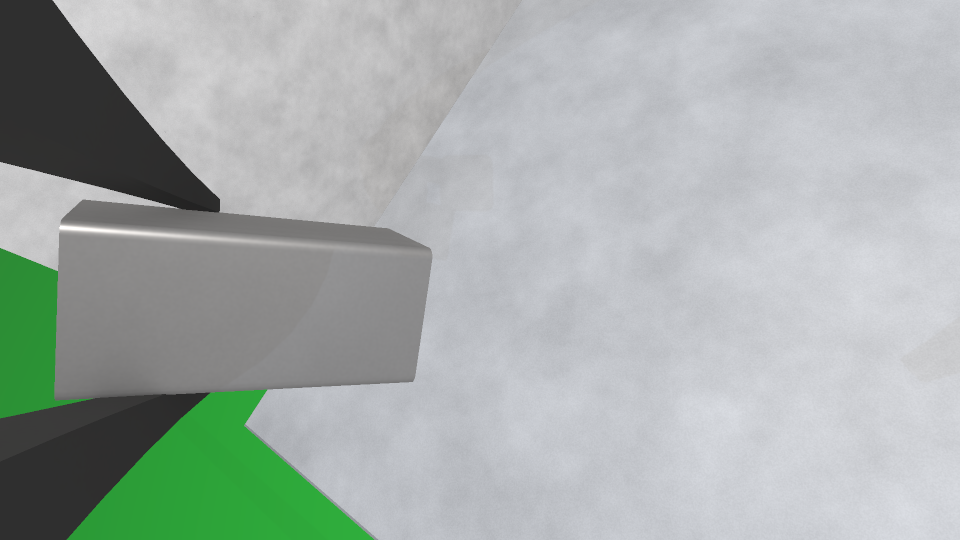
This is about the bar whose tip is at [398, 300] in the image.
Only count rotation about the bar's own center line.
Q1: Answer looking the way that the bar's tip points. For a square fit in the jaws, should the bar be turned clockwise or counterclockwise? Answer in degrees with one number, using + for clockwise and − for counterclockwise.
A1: -15
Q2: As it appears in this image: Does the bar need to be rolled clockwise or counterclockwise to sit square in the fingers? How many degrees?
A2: 15 degrees counterclockwise
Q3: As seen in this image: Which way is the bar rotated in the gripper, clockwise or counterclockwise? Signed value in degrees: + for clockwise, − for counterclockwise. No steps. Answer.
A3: 15
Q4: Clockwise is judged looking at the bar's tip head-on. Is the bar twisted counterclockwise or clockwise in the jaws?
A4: Counterclockwise
